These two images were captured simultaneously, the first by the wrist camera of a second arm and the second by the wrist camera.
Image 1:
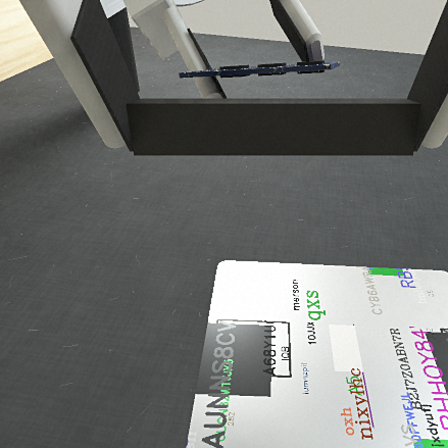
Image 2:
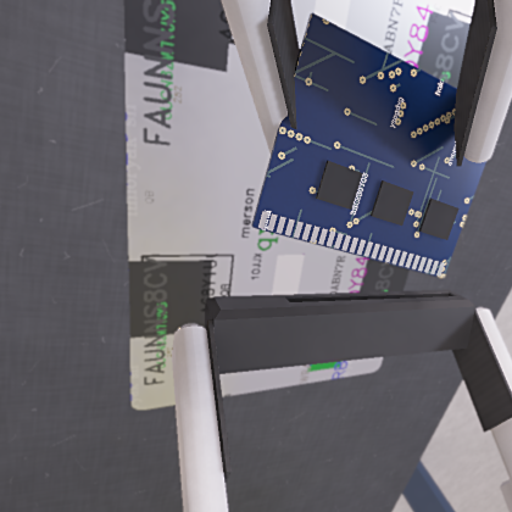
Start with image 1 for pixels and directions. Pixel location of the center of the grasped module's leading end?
(251, 71)

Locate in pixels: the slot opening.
(299, 123)

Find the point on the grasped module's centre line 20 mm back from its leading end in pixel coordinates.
(265, 69)

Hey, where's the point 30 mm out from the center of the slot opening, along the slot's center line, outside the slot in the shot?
(294, 110)

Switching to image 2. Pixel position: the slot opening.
(378, 296)

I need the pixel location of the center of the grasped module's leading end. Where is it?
(357, 255)

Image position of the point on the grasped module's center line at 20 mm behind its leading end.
(383, 174)

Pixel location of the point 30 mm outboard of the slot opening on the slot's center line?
(392, 192)

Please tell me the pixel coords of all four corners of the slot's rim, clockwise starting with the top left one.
(286, 297), (449, 292), (456, 295), (290, 302)

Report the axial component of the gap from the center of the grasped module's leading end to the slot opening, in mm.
15.7

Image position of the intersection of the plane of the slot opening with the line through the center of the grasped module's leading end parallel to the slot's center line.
(350, 316)

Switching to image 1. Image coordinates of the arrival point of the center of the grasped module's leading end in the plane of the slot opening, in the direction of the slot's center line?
(248, 73)

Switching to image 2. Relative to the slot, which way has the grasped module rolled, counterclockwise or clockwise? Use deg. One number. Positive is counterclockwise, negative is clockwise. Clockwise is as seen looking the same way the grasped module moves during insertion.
-3

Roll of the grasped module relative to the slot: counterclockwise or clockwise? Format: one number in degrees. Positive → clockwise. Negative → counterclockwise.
3

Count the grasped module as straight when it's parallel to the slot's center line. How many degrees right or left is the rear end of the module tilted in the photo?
11° right.

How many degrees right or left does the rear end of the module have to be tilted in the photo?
11° left.

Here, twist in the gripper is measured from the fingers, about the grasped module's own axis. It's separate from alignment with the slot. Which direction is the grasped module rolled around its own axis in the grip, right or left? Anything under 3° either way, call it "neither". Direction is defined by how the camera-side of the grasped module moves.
right

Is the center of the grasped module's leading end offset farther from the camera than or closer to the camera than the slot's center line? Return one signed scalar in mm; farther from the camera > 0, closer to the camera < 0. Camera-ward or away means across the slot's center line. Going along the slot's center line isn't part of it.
-19.6

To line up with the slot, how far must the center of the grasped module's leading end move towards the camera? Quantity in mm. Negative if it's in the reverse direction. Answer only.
-19.6

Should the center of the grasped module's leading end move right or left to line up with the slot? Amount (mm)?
6.8 mm right

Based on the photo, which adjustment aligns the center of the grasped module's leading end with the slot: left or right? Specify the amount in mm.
6.8 mm right

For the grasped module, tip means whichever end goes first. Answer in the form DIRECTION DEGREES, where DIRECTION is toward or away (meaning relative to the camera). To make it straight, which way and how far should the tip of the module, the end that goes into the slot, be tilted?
away 6

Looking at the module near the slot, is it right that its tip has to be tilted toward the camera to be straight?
No

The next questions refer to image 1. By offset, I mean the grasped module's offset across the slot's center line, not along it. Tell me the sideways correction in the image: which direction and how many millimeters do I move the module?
Right, 15.3 mm

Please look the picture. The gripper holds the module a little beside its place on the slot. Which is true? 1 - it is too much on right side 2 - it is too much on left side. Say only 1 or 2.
2

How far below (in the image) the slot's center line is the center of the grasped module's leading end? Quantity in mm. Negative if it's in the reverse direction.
-14.1

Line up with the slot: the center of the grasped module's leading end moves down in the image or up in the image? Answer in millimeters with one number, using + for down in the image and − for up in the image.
14.1
